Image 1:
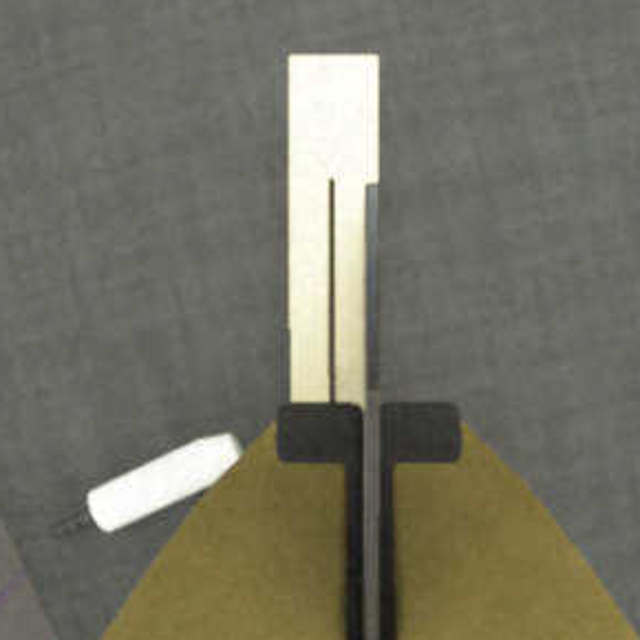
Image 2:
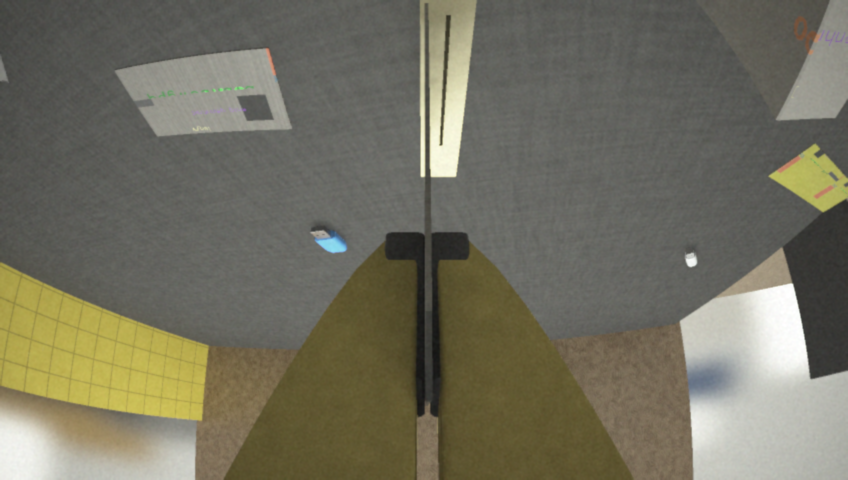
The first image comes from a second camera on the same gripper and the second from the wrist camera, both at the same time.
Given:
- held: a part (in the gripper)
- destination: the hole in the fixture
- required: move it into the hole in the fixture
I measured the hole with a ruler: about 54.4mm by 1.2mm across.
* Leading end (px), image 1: (365,372)
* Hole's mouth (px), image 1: (332,347)
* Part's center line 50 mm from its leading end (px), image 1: (367,457)
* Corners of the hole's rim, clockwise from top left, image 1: (327,183), (335,183), (336,502), (329,502)
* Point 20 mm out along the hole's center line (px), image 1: (327,369)
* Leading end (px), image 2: (426,81)
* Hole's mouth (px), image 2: (444,90)
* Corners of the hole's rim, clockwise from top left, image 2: (445,18), (450,18), (442,144), (439,144)
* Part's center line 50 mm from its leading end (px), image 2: (426,236)
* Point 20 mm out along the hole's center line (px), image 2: (446,141)
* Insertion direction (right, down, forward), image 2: [0.00, -0.91, 0.42]
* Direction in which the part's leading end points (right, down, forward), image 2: [0.00, -0.91, 0.42]
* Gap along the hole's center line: 0.2 mm
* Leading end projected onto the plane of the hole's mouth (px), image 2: (426,80)
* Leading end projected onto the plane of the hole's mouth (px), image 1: (365,372)
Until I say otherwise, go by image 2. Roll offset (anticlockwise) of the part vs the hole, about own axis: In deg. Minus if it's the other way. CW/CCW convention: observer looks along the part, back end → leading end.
0
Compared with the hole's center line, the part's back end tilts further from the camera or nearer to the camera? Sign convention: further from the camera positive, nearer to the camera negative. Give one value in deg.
0
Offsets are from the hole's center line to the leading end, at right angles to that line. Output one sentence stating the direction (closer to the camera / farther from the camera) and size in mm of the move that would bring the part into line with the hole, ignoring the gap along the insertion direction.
Move it 4.2 mm farther from the camera.
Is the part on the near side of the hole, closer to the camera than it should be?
Yes
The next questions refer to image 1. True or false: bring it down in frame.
False
